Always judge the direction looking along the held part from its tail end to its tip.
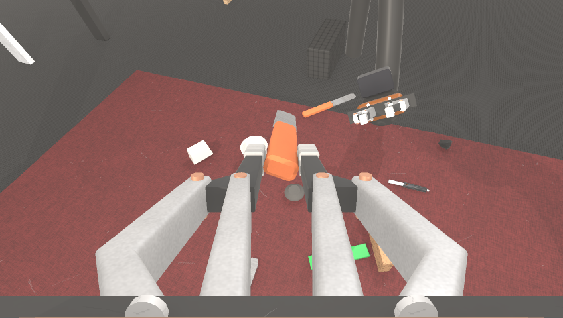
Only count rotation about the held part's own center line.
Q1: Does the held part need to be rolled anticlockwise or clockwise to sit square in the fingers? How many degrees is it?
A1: Anticlockwise, 19°

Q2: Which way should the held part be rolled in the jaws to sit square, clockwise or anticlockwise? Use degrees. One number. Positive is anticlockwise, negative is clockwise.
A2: 19
